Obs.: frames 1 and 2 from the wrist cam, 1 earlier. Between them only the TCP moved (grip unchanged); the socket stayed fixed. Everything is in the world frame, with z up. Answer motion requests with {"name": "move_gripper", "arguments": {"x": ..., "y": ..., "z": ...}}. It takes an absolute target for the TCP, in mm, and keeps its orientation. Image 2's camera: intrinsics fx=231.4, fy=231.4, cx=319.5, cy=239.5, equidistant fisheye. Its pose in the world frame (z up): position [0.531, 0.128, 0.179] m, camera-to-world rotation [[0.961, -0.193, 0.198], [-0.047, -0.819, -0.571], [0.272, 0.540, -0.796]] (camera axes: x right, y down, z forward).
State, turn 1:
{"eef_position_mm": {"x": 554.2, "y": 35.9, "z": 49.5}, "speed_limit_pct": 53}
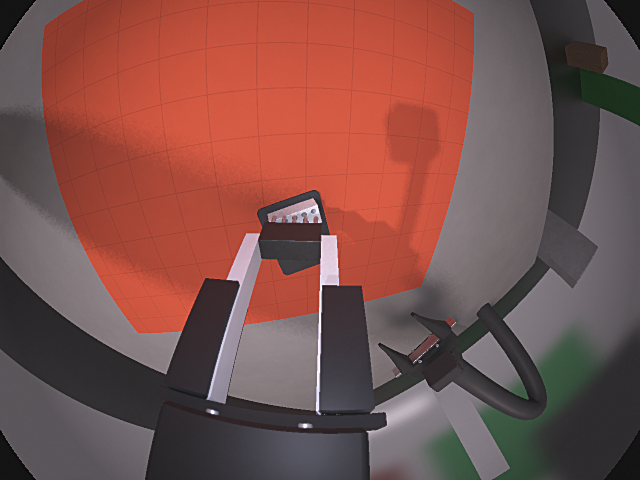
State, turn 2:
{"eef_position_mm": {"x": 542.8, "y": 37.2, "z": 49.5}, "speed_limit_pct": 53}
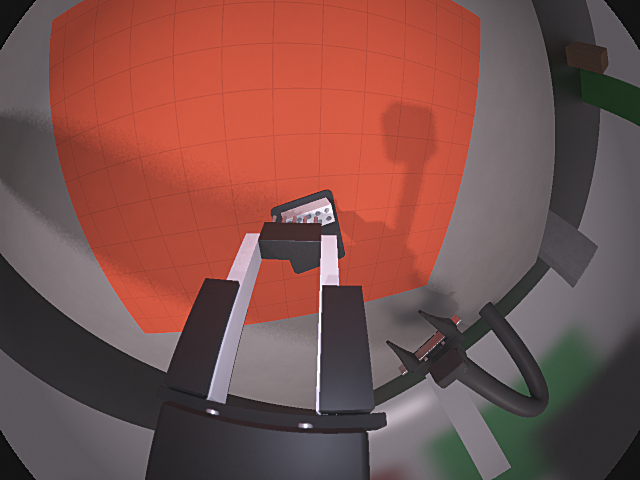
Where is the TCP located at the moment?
{"x": 542.8, "y": 37.2, "z": 49.5}
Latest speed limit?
53%
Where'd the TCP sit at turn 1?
{"x": 554.2, "y": 35.9, "z": 49.5}
